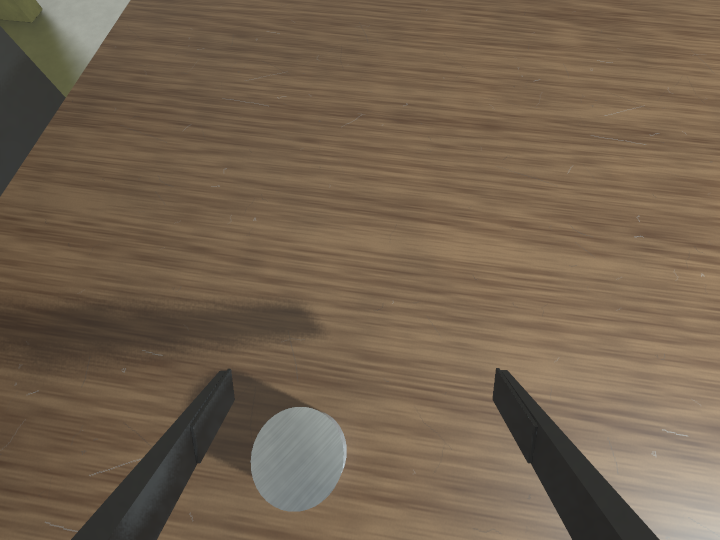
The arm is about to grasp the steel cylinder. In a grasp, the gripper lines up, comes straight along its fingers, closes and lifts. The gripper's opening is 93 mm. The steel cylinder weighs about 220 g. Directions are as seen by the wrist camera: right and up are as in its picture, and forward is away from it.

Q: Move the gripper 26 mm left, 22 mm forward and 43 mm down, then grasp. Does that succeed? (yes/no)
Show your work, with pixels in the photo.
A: Open fingertips: [190, 469] and [412, 469]
Their height above the table: 15 mm
Way in: clear.
The fingers overlap it by 17 mm from their tips.
Width at the pads: 36 mm
Once gripped, the pads press on it head-on.
Weight: about 220 g
Center of mass: [302, 453]
The pads can hold that.
Answer: yes

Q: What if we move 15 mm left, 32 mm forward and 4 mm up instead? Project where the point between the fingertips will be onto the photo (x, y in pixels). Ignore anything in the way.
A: [328, 352]

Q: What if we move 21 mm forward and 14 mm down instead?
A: [362, 401]
